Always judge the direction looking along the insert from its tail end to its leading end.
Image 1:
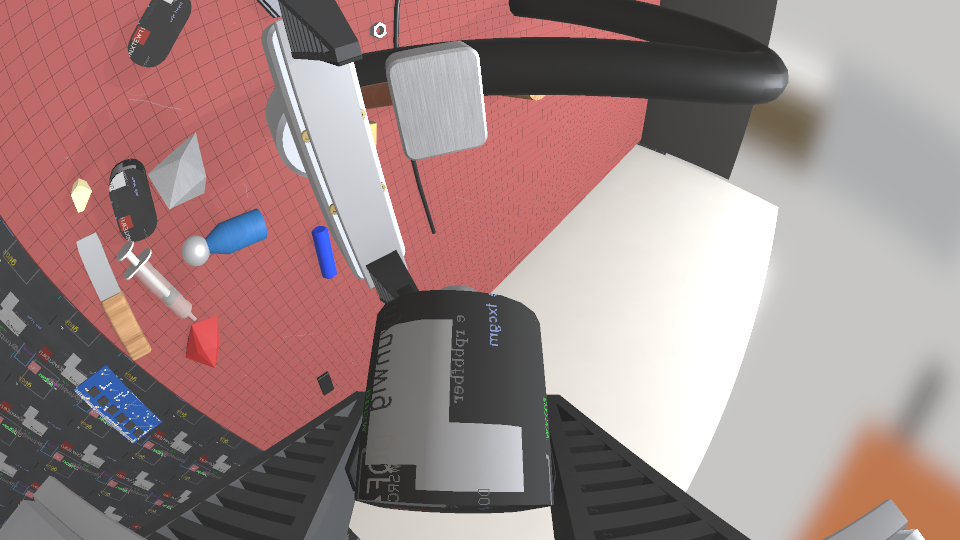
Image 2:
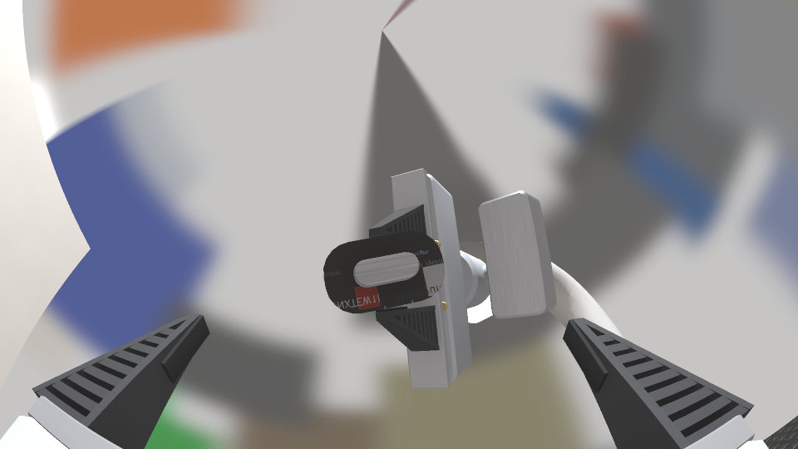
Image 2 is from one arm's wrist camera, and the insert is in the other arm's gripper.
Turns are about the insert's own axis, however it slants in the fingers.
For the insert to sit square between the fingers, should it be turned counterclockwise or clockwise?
Counterclockwise
